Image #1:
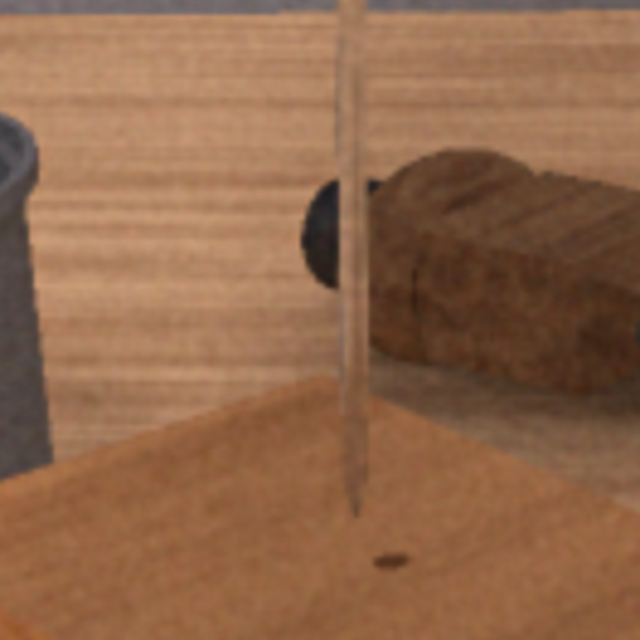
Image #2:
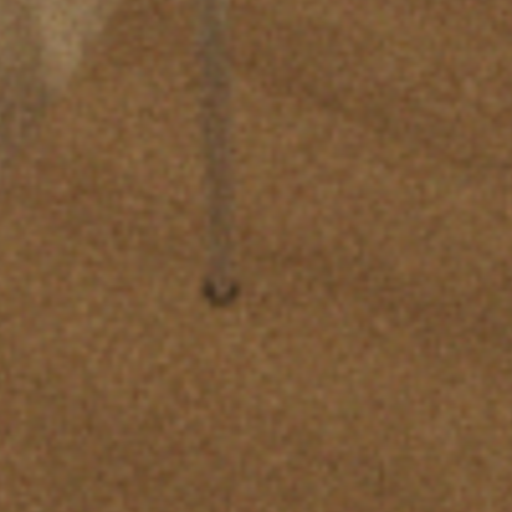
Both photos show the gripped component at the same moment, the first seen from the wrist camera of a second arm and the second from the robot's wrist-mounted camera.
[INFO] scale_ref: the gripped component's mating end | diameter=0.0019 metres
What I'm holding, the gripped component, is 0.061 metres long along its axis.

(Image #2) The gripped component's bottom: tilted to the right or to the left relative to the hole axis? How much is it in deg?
right, 1°
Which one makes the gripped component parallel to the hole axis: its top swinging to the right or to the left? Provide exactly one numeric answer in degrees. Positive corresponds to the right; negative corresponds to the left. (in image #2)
1
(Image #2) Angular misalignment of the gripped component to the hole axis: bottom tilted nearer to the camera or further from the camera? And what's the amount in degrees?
nearer, 5°
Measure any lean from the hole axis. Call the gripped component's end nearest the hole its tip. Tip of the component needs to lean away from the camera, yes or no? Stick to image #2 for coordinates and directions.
Yes
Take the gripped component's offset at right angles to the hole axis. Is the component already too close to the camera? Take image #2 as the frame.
Yes
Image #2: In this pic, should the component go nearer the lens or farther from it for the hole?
Farther
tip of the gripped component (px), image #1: (355, 517)
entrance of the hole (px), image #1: (391, 561)
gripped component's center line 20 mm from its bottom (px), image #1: (353, 234)
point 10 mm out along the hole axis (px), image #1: (376, 422)
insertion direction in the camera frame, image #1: [0.08, 0.92, 0.38]
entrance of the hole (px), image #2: (220, 288)
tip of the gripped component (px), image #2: (222, 300)
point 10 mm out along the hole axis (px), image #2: (221, 211)
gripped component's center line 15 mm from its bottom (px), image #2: (217, 158)
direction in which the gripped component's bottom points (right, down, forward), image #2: [0.02, 0.72, 0.69]
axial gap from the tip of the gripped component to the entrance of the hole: 3.0 mm
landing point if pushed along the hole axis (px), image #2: (221, 321)
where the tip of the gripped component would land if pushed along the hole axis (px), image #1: (360, 558)
